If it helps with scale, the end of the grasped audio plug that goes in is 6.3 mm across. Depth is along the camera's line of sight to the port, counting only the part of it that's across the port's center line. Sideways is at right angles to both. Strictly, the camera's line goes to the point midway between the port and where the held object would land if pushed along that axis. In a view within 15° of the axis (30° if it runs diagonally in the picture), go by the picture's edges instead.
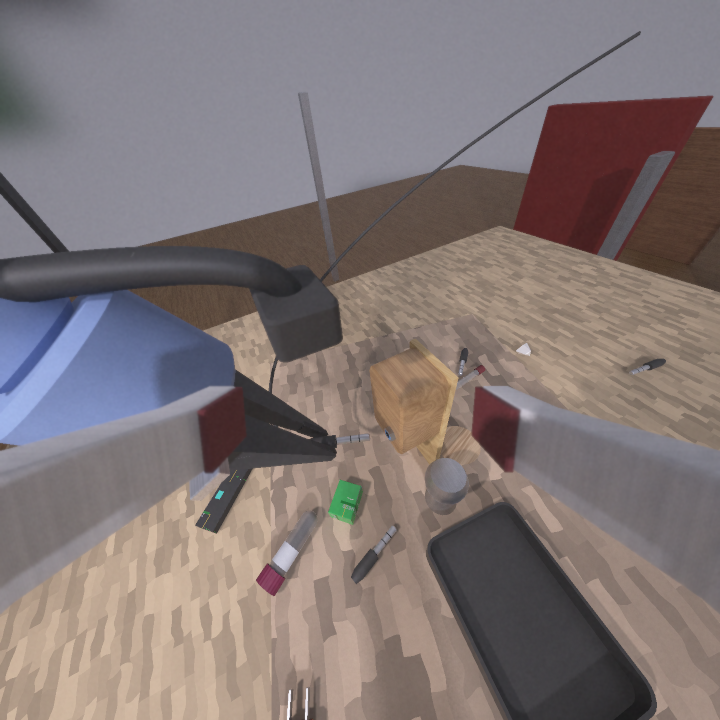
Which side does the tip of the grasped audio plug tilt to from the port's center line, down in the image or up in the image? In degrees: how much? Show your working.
Tip at [370, 436]
30 mm back along its center line: [336, 441]
If it were straight, that would be at [339, 453]
The difference has a component of 12.0 px up in the image
At about 1.2 px/mm, that's 12.0 / 1.2 = 10.0 mm
Its rear end leans asin(10.0 / 30) = 19° that way, so its tip points down in the image
Answer: down, 19 degrees
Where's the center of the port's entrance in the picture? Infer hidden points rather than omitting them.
[387, 434]
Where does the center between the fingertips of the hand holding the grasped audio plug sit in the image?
[328, 444]
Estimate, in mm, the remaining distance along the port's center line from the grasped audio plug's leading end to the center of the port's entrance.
16.0 mm
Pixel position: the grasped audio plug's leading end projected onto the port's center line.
[372, 443]
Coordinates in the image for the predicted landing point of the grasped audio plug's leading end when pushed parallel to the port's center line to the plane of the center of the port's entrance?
[385, 428]
